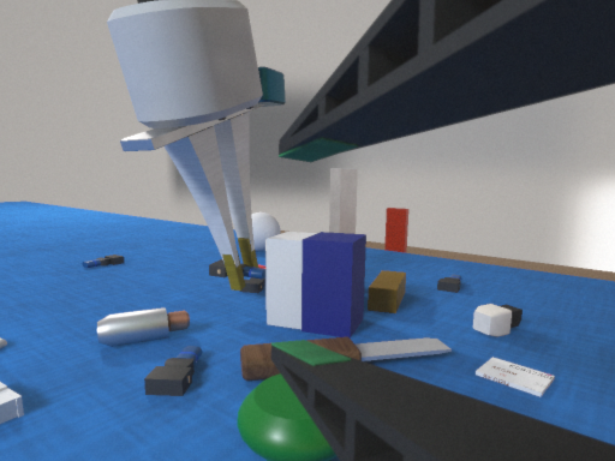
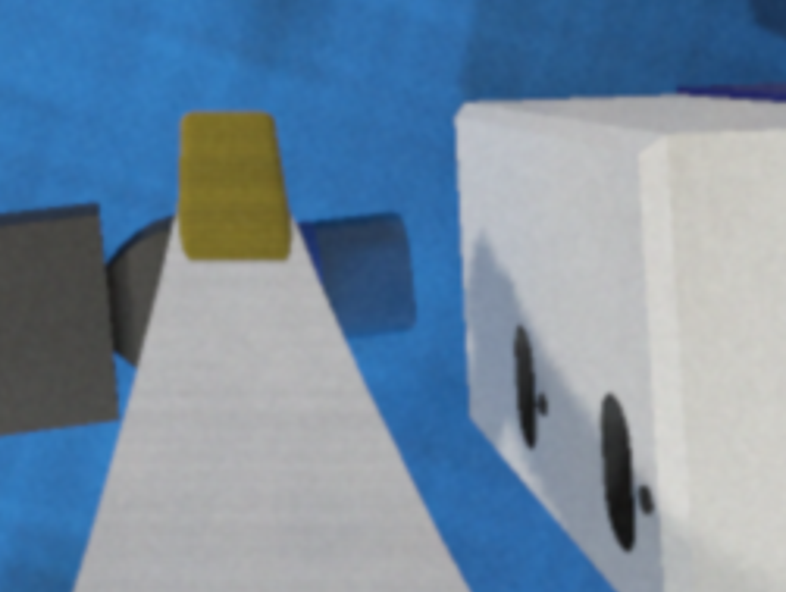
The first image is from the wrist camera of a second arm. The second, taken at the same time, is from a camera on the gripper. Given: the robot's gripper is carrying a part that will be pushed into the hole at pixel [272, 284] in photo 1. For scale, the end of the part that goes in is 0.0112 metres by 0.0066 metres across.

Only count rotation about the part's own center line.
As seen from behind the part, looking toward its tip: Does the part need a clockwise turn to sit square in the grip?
yes
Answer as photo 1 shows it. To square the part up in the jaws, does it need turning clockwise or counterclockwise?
counterclockwise
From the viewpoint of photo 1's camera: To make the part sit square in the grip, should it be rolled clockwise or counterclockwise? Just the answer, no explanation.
counterclockwise
